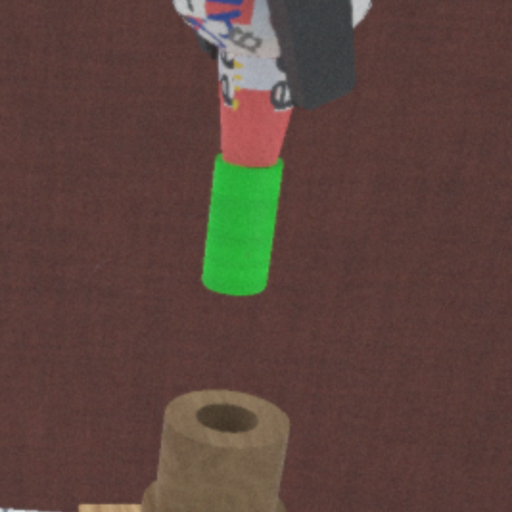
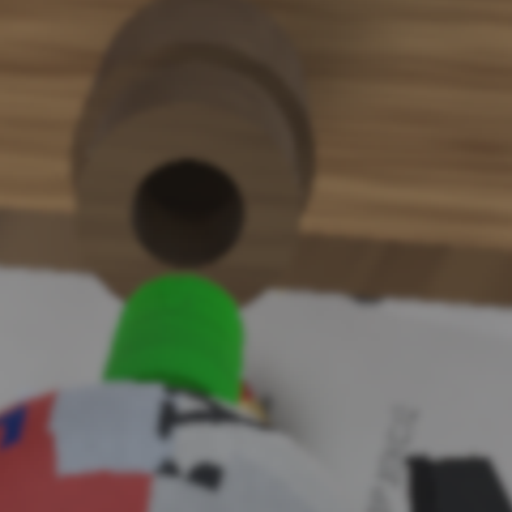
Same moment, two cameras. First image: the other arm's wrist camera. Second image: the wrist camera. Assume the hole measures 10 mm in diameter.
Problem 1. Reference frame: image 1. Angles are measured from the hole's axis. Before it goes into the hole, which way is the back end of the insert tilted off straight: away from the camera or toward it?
The back end is tilted 2° away from the camera.

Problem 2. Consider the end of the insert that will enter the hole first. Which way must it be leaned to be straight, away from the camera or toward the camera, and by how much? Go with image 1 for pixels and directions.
Away from the camera, 2°

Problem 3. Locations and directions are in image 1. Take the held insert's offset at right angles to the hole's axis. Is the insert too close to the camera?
Yes.

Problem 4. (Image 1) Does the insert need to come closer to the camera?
No.

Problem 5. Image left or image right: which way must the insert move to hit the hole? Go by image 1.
Image right

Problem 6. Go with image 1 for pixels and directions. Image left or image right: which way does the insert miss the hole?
Image left
